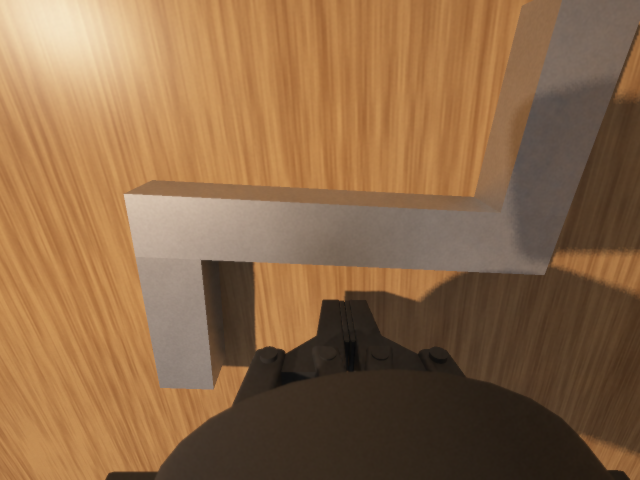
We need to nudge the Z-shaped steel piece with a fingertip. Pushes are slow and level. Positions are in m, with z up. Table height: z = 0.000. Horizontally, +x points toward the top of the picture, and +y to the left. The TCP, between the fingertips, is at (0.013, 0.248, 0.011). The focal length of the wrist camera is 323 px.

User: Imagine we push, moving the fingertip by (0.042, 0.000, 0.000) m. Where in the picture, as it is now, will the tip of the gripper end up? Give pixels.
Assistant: (348, 199)

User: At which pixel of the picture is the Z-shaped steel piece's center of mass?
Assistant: (344, 226)

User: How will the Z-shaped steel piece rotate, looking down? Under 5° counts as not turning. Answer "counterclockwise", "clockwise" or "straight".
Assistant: straight
